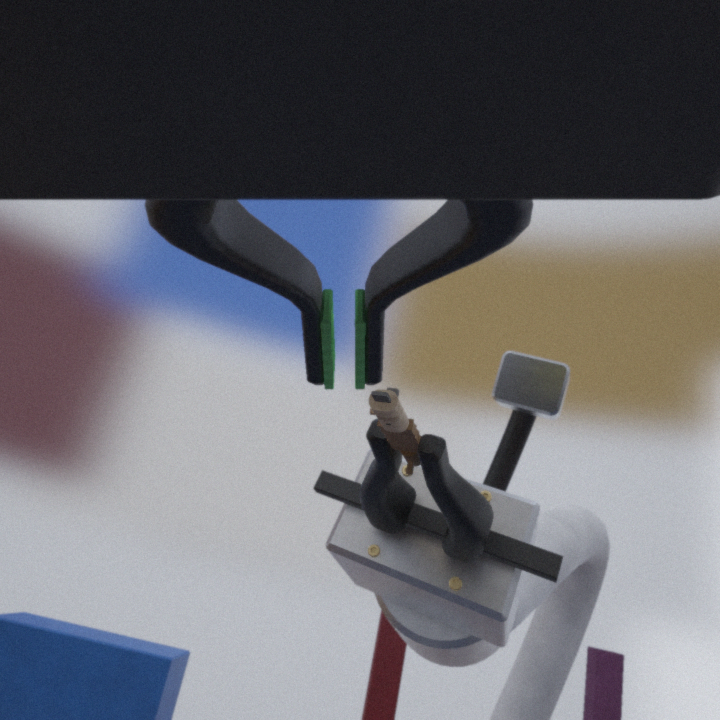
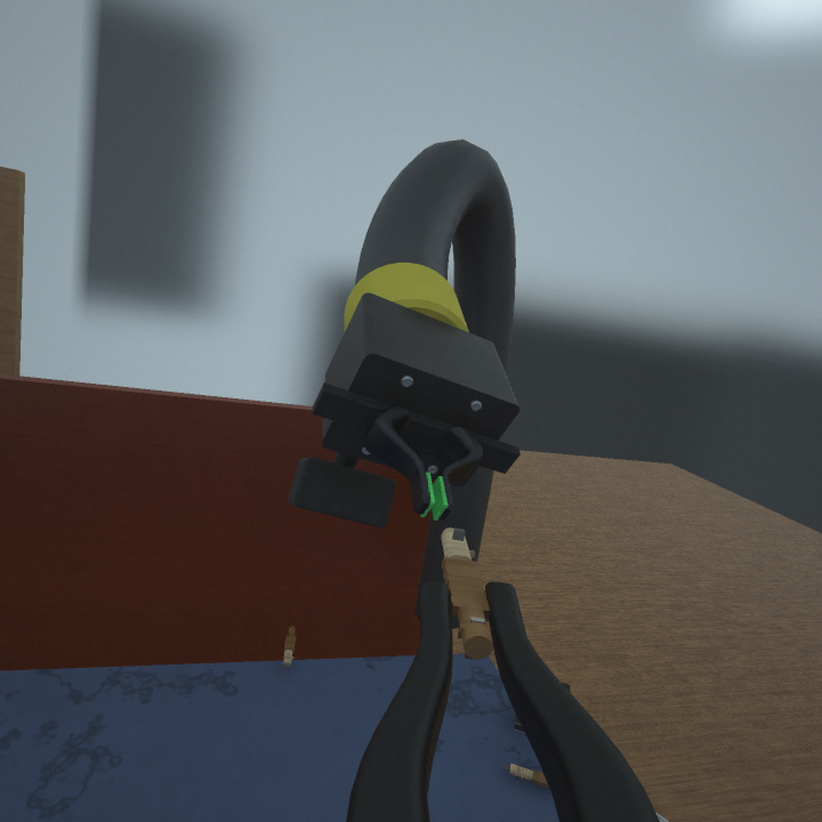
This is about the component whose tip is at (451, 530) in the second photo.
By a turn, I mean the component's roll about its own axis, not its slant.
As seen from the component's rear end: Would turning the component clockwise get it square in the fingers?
no
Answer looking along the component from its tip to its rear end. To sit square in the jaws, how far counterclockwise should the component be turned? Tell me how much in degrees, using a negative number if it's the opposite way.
-10.4
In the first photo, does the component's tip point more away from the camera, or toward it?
toward
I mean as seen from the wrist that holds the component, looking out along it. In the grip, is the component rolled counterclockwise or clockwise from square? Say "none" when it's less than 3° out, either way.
clockwise
